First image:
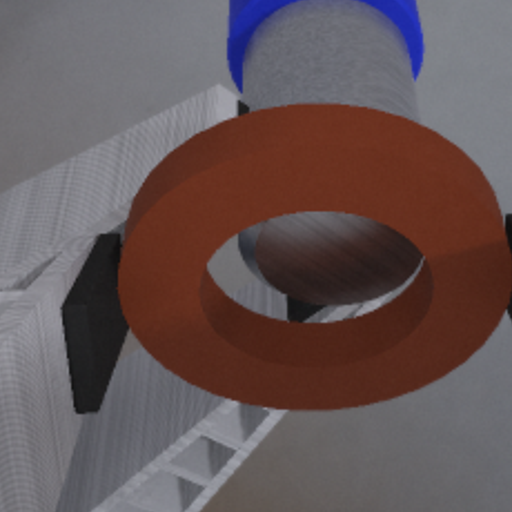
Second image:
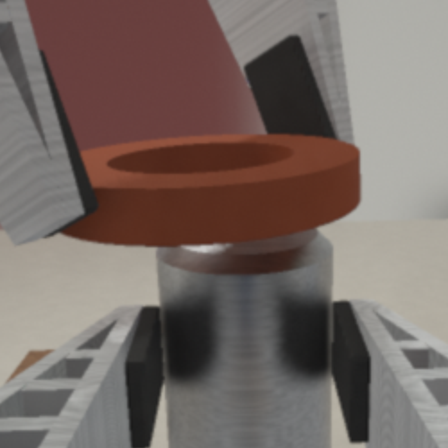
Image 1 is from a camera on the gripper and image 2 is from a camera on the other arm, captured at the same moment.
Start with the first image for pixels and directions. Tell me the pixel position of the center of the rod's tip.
(340, 251)
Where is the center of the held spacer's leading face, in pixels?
(315, 250)
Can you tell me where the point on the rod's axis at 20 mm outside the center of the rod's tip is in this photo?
(350, 398)
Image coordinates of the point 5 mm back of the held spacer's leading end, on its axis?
(316, 284)
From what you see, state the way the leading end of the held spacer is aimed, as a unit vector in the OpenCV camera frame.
[-0.04, -0.67, 0.74]
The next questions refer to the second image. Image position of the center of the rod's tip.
(244, 233)
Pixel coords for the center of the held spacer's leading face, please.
(204, 205)
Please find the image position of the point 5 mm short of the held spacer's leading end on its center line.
(202, 168)
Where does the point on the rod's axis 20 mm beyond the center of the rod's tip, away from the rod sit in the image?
(240, 80)
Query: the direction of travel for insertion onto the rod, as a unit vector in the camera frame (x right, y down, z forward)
[0.02, 0.95, 0.31]
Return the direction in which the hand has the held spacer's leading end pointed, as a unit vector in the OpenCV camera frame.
[0.05, 0.95, 0.30]
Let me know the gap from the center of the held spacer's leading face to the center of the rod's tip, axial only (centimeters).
0.37 cm
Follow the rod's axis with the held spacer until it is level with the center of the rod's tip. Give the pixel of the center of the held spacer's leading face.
(205, 232)
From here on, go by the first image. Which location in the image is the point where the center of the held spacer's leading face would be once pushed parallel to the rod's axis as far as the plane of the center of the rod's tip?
(314, 226)
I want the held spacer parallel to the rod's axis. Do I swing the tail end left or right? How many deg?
0 degrees
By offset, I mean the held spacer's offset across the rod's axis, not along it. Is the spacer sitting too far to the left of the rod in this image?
Yes
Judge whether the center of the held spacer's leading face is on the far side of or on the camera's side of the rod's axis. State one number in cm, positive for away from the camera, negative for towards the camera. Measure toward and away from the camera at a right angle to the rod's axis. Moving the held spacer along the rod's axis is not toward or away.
-0.45
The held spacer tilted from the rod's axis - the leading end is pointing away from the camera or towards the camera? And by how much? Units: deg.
away, 2 degrees
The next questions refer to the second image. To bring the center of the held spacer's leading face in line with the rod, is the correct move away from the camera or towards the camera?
towards
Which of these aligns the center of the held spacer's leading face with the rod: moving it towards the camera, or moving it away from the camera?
towards
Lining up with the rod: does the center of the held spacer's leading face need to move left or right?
right
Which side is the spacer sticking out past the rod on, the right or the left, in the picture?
left
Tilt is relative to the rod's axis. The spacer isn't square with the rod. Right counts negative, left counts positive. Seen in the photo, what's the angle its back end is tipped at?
2°
